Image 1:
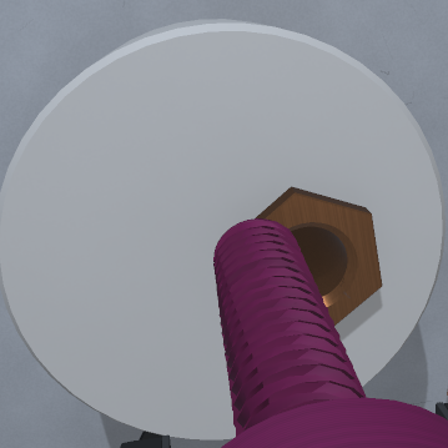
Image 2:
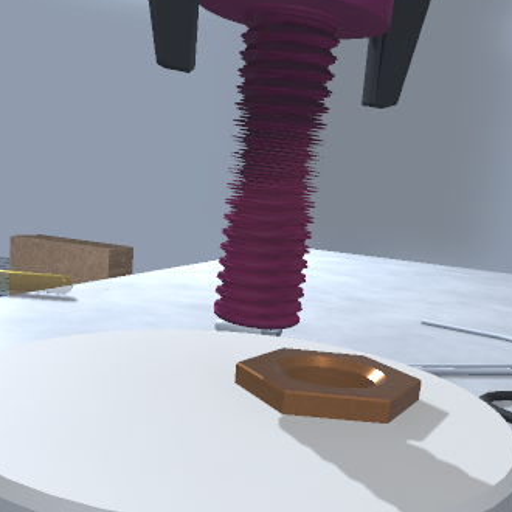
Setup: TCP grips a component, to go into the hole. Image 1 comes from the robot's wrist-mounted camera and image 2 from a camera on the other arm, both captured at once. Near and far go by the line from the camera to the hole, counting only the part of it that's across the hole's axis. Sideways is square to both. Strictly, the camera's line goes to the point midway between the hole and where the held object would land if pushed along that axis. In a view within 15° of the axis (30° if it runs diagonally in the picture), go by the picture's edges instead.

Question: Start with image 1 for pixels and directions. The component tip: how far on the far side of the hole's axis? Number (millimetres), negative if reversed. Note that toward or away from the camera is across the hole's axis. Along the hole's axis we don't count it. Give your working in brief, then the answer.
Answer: Image 1: tip at (255, 255), hole at (309, 268)
Image 2: tip at (256, 317), hole at (329, 370)
Let g be the gap along the axis, d the offset away from image 1's camera, and s the offset to the right in image 1
s ≈ -10.7 mm
In image 1 it looks -7.8 mm out along the axis: 0.52 g + 0.85 d + 0.06 s = -7.8
In image 2 it looks 9.6 mm out along the axis: 0.97 g - 0.18 d + 0.19 s = 9.6
Solving: g = 9.4 mm, d = -14.2 mm
So: -14.2
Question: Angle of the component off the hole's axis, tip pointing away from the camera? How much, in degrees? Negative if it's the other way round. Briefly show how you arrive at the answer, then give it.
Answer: Tip at (255, 255)
30 mm back along its center line: (280, 344)
If it were straight, that would be at (280, 334)
The difference has a component of 9.7 px further from the camera
At about 4.96 px/mm, that's 9.7 / 4.96 = 2.0 mm
Its back end leans asin(2.0 / 30) = 4° that way, so its tip points nearer to the camera
So: -4
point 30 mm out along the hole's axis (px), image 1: (346, 340)
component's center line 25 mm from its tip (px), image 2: (270, 204)
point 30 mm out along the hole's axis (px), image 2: (346, 234)
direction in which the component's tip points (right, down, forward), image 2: [-0.13, 0.96, 0.26]
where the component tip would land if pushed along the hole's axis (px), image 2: (252, 358)
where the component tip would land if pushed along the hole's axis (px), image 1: (249, 238)
